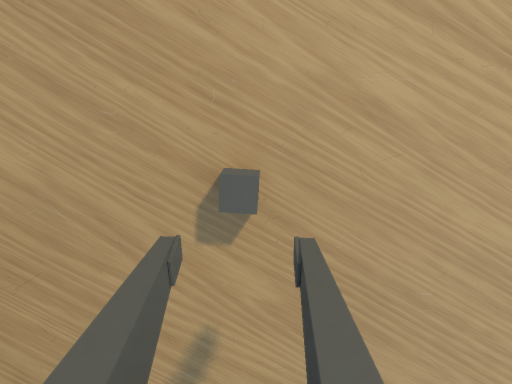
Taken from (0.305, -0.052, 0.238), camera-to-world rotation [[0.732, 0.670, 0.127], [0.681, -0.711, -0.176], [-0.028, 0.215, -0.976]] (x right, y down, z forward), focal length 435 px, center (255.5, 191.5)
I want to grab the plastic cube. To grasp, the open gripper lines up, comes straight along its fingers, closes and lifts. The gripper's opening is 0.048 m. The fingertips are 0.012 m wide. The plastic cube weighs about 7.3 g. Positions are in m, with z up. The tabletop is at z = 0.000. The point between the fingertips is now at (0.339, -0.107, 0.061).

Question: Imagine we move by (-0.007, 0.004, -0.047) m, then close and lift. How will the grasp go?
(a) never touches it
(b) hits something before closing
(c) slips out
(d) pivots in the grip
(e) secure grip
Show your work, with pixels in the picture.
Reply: Open fingertips: (193, 202) and (284, 203)
Their height above the table: 0.015 m
Way in: clear.
The fingers overlap it by 0.007 m from their tips.
Width at the pads: 0.020 m
Once gripped, the pads press on it head-on.
Weight: about 7.3 g
Center of mass: (239, 190)
The pads can hold that.
Answer: e
